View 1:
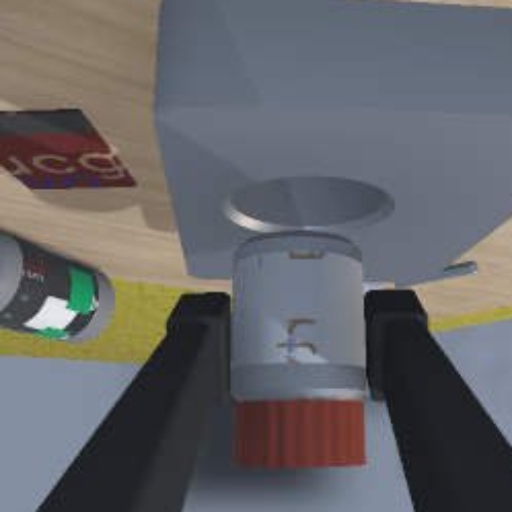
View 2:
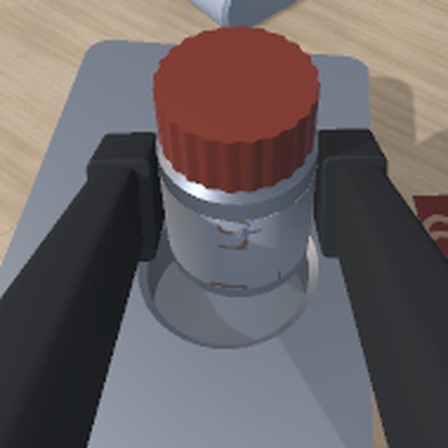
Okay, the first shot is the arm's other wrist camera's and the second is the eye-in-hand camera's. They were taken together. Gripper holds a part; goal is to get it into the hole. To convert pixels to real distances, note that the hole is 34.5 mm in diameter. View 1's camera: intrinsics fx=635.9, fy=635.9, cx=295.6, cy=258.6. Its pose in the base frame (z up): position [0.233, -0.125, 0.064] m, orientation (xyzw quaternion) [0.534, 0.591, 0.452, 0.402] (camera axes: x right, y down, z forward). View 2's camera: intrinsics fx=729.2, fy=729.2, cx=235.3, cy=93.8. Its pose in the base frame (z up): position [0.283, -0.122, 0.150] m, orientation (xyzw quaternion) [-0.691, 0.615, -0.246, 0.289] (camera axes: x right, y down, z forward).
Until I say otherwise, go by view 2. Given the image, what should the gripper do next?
Move the part 2.5 mm left. Then push it straight in.

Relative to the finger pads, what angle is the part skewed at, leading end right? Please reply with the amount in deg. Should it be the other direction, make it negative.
0

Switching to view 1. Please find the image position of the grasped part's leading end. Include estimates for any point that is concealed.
x=297, y=247

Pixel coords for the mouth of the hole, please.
x=308, y=209

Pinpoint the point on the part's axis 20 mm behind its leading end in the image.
x=298, y=338

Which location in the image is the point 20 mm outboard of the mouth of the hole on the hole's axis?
x=309, y=297

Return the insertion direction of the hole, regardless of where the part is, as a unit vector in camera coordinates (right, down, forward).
[-0.01, -0.96, 0.27]

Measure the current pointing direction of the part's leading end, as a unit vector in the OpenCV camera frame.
[-0.01, -0.96, 0.27]

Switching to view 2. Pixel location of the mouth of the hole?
x=227, y=262

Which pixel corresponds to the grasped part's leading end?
x=239, y=239

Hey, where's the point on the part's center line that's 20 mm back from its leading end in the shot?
x=238, y=178

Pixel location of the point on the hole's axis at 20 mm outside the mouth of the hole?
x=225, y=206

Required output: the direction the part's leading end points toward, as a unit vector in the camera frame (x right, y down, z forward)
[0.01, 0.70, 0.71]

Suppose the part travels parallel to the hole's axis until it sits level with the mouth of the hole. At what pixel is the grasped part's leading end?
x=239, y=262

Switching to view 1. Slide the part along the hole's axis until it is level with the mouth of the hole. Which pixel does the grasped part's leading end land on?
x=297, y=209
